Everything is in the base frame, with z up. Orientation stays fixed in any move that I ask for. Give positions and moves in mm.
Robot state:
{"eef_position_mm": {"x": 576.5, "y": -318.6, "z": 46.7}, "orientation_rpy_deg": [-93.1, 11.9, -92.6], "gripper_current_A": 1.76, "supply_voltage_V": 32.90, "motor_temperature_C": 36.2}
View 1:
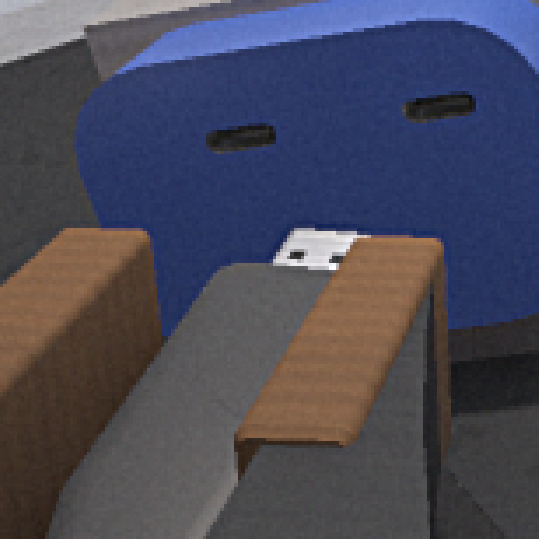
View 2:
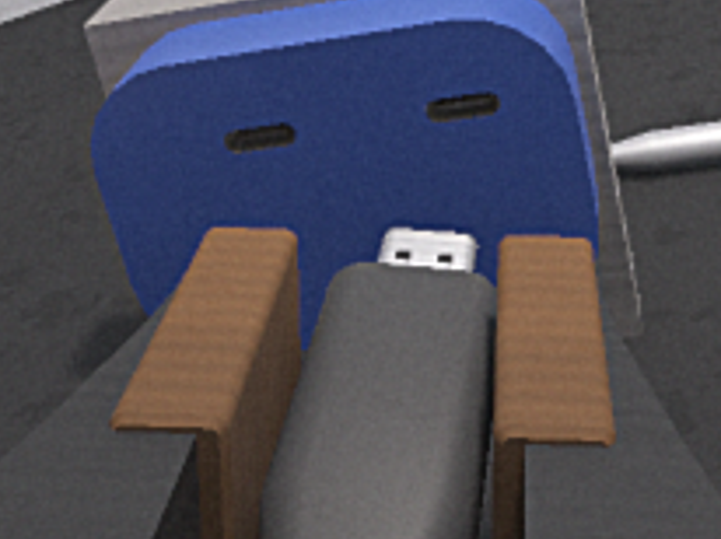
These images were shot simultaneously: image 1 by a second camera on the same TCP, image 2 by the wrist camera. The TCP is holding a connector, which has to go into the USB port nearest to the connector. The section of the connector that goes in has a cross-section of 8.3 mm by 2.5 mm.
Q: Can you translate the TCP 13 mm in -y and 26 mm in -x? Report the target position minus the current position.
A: {"x": -26.0, "y": -13.0, "z": 0.0}
